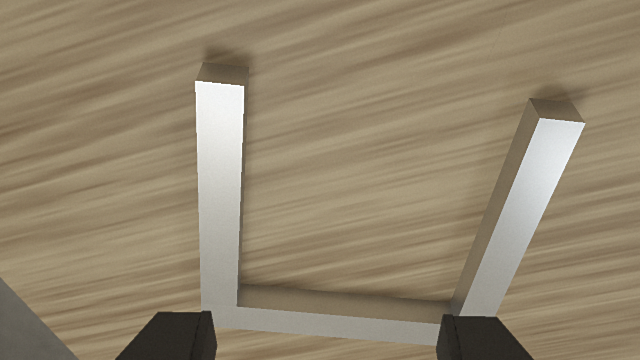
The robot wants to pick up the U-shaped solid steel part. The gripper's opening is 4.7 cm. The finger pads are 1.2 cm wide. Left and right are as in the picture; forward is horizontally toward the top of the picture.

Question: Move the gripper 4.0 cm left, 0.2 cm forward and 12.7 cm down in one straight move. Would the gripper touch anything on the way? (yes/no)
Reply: yes

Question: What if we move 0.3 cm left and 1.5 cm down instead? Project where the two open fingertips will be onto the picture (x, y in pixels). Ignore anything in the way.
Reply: [211, 275] and [415, 278]

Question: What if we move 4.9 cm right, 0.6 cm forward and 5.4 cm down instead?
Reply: [421, 156] and [591, 158]
